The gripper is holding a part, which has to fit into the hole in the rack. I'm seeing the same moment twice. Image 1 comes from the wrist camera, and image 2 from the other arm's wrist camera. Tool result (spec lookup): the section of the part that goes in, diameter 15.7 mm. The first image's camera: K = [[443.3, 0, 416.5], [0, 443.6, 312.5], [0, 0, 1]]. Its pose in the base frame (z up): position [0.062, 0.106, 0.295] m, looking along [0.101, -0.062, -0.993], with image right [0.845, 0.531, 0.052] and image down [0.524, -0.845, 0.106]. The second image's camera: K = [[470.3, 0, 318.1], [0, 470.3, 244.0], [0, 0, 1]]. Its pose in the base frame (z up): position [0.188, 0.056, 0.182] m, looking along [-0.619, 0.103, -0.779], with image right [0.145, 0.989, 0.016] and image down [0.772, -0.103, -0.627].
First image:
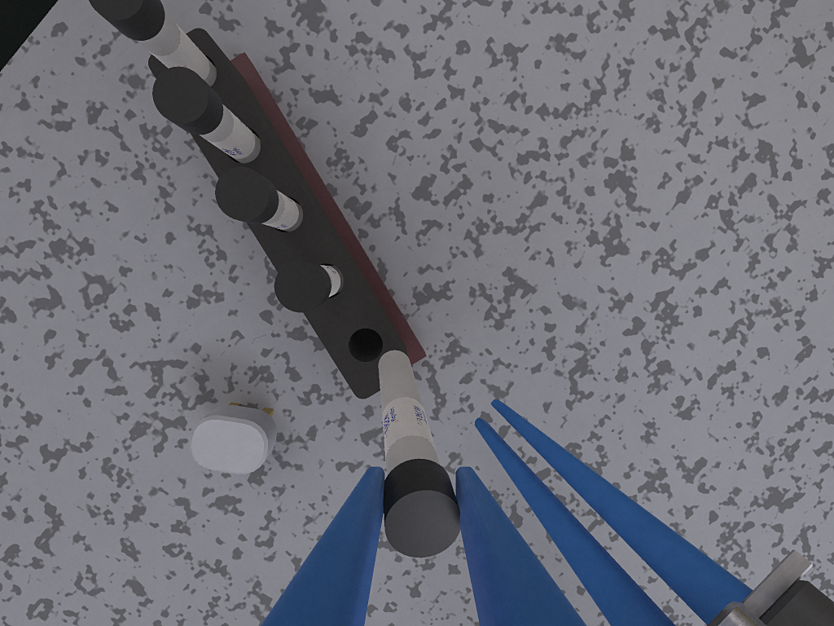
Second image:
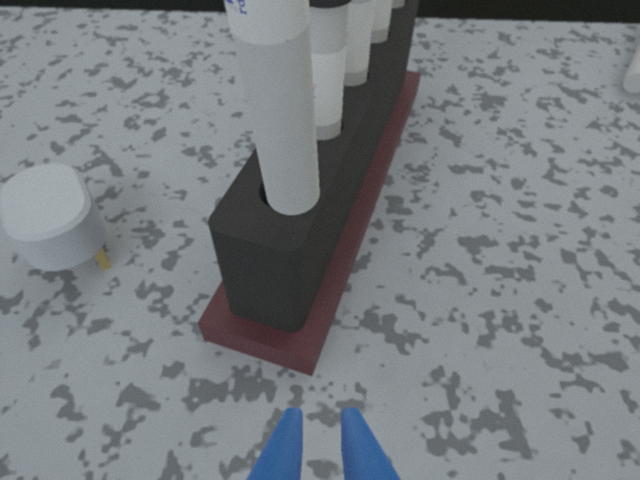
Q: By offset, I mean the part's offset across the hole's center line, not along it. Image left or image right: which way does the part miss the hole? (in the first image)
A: Image right
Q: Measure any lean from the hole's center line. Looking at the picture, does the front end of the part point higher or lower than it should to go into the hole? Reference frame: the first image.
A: higher
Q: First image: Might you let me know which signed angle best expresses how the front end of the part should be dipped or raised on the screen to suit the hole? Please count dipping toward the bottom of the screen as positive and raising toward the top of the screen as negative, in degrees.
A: +7.0°
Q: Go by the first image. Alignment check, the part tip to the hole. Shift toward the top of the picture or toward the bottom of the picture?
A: up
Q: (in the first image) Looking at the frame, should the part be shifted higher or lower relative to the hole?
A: Higher
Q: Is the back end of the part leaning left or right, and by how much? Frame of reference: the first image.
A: Right, 3.4°
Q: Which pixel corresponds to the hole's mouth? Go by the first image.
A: (365, 345)
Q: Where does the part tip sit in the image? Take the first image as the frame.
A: (394, 364)
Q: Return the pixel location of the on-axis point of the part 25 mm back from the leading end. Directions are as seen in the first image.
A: (397, 384)
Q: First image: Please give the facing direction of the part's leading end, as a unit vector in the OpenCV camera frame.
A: [-0.11, -0.23, 0.97]
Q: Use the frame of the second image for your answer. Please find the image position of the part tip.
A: (293, 195)
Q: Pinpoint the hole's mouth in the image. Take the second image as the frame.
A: (284, 190)
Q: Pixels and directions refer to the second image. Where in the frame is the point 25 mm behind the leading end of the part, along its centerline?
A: (285, 135)
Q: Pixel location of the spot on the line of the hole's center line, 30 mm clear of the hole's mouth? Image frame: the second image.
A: (280, 117)
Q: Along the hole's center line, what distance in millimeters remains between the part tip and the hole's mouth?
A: 13.9 mm
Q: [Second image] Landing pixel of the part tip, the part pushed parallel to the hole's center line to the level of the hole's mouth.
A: (294, 226)
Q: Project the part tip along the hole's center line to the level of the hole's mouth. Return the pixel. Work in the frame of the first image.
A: (394, 358)
